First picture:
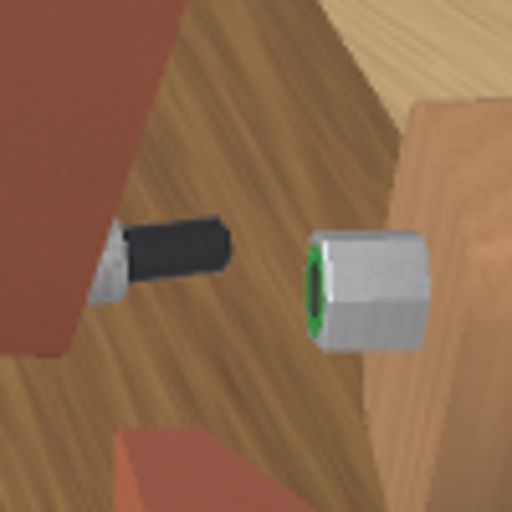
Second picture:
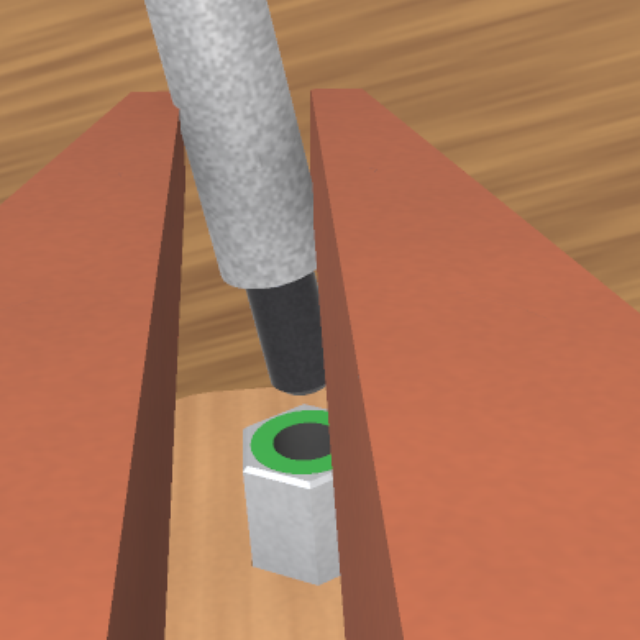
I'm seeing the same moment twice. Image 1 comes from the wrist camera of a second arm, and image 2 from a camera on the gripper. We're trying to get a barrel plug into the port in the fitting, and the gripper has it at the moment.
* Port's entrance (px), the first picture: [315, 290]
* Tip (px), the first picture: [226, 243]
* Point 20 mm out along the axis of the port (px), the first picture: [112, 293]
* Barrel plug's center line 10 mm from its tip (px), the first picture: [126, 255]
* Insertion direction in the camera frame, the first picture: [1.00, -0.02, 0.04]
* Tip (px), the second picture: [306, 382]
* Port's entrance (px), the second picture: [306, 441]
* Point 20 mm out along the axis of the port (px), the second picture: [288, 229]
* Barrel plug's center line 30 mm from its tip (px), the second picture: [214, 32]
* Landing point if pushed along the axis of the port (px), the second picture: [315, 480]
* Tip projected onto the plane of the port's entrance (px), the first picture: [321, 241]
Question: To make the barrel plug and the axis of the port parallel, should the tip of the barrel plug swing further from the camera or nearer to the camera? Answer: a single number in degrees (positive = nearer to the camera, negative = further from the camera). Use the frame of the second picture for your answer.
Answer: -1
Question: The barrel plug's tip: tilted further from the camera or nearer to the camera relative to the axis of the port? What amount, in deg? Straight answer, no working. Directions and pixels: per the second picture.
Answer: Nearer, 1 deg
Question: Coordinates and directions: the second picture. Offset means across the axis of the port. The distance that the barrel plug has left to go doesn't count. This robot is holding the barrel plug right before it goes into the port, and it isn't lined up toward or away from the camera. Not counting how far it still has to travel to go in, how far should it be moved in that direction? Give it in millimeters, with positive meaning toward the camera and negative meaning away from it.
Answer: -5.7 mm
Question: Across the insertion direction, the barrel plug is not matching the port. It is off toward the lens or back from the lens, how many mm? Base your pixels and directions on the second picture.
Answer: Toward the lens, 5.7 mm.
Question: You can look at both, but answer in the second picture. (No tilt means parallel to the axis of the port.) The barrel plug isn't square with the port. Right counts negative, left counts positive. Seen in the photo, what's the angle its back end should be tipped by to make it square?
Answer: -9°
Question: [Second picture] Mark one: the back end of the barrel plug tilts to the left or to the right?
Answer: left
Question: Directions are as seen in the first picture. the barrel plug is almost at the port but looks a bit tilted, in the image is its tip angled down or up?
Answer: its tip is angled up.
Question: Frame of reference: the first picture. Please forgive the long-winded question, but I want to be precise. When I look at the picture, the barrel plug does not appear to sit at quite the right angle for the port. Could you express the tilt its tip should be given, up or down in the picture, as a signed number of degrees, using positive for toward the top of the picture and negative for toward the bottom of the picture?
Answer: -6°
